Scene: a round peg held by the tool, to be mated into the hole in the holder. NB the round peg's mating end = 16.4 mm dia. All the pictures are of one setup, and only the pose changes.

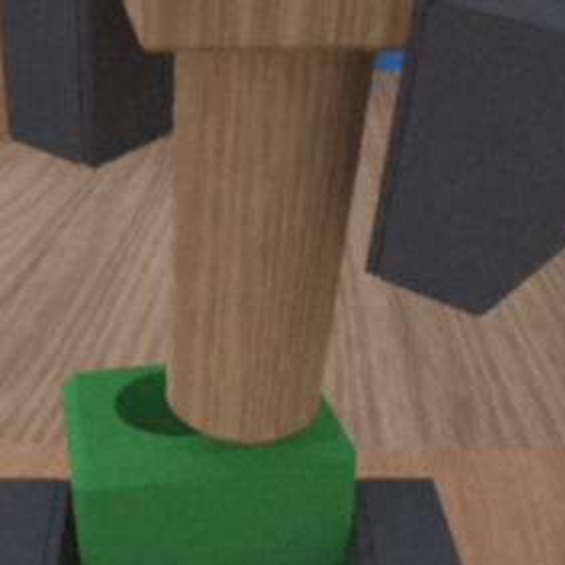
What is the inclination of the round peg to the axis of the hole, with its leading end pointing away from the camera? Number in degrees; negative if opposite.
8
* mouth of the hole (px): (184, 400)
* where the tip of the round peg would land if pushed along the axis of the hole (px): (241, 438)

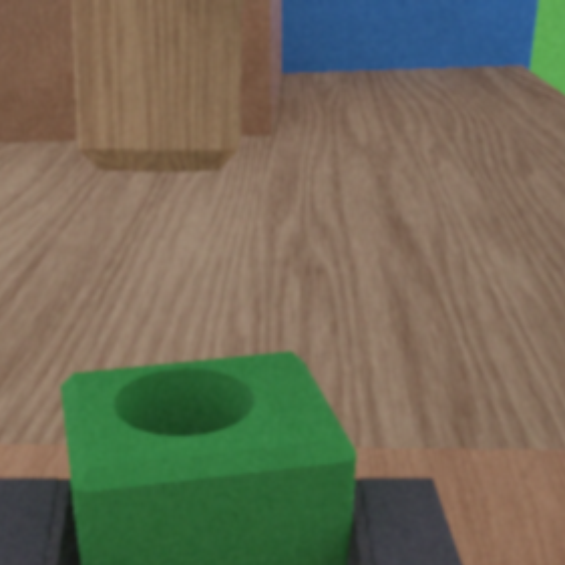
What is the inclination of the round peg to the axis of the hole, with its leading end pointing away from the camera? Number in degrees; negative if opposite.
-14
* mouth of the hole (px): (184, 400)
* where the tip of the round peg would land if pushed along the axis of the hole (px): (171, 398)

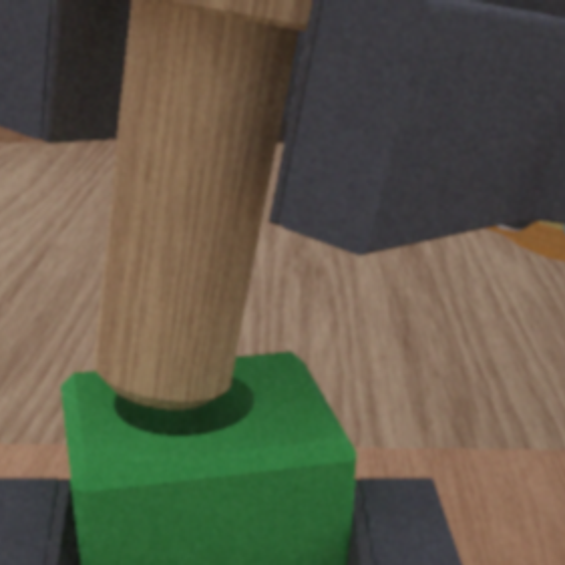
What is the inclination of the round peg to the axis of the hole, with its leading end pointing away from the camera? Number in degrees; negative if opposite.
-3
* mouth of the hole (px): (184, 400)
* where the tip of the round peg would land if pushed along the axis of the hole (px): (160, 396)

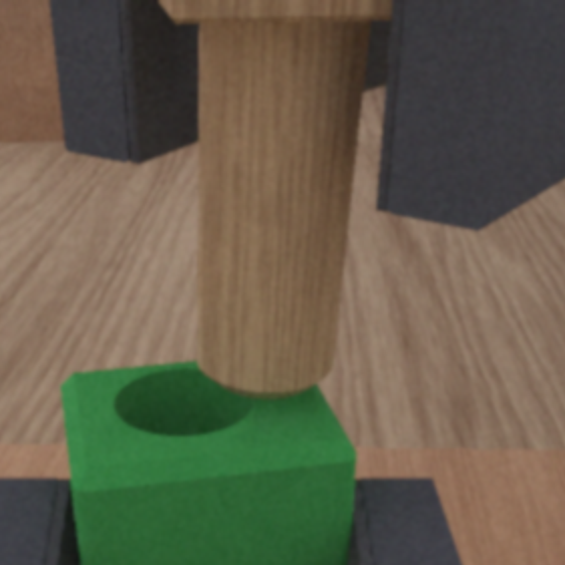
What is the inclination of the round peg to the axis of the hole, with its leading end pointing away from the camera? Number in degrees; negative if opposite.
2
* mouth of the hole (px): (184, 400)
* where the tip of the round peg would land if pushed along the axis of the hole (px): (264, 383)

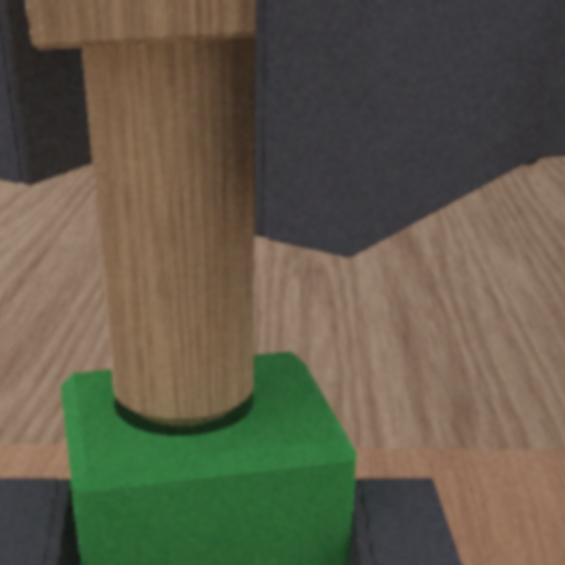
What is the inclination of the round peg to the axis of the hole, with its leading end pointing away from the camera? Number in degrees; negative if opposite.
0
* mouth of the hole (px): (184, 400)
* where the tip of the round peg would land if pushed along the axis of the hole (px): (184, 400)

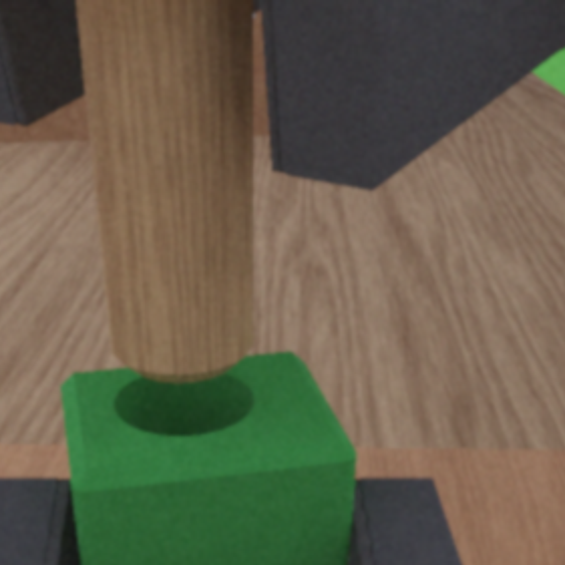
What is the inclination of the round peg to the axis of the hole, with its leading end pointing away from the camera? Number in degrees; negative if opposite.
0
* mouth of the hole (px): (184, 400)
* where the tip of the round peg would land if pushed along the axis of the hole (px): (184, 400)
